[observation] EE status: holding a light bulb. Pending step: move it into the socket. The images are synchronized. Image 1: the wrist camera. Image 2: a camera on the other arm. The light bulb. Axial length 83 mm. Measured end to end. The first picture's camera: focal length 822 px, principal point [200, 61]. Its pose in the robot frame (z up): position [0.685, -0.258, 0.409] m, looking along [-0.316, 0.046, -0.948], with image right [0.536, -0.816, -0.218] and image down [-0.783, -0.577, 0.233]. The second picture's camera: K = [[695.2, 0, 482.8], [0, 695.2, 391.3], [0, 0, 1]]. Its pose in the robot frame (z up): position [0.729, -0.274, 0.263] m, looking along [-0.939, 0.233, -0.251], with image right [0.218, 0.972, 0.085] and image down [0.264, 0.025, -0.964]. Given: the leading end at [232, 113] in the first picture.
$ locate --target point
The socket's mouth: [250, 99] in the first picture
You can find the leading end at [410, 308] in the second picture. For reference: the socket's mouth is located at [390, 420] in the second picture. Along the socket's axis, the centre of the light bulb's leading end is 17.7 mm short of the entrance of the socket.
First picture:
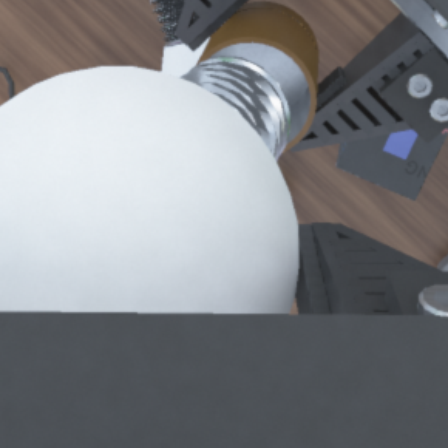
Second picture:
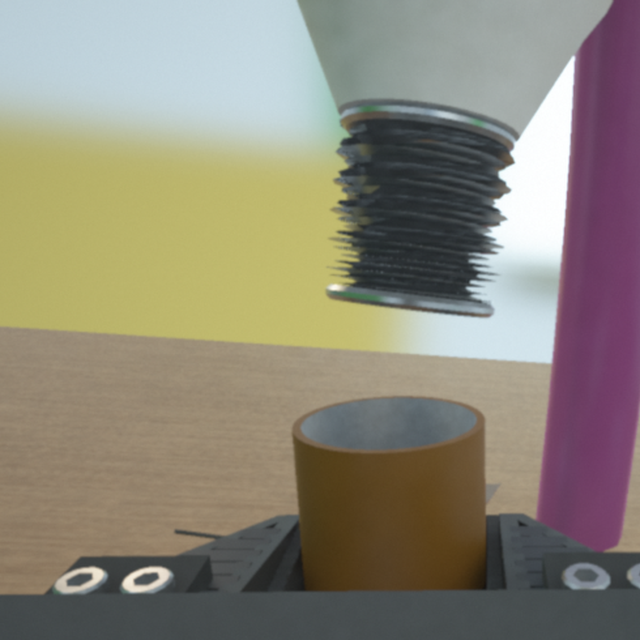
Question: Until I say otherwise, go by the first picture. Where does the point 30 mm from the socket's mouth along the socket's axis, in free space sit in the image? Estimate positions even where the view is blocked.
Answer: [236, 152]
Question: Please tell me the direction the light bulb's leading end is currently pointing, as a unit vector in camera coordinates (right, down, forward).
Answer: [0.33, -0.28, 0.90]
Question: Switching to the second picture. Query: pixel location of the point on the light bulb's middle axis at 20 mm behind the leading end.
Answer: [425, 169]
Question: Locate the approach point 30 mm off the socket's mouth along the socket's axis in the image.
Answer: [381, 222]
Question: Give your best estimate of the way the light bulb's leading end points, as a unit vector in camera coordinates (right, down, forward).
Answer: [-0.12, 0.98, 0.13]
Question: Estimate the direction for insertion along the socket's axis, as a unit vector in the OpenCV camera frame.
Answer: [0.01, 0.97, 0.26]
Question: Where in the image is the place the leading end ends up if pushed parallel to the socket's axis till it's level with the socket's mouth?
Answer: [414, 422]
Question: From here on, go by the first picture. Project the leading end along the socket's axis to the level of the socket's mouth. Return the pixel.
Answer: [241, 85]
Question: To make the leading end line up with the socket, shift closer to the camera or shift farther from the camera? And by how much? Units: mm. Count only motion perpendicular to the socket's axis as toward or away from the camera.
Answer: 2.6 mm farther
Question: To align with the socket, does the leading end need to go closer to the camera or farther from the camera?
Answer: farther
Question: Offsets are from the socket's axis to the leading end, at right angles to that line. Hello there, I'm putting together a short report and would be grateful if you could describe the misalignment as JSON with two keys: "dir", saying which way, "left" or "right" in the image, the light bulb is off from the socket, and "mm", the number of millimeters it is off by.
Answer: {"dir": "left", "mm": 2.9}
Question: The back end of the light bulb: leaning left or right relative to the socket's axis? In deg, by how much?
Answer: 10° left
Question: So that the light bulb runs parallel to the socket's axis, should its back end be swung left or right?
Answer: right
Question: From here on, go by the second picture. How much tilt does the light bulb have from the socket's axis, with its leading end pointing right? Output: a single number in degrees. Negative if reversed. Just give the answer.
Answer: -8
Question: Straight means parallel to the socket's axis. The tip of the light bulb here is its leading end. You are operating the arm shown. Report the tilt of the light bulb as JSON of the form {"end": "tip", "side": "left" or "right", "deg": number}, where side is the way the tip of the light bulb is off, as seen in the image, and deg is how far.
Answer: {"end": "tip", "side": "left", "deg": 8}
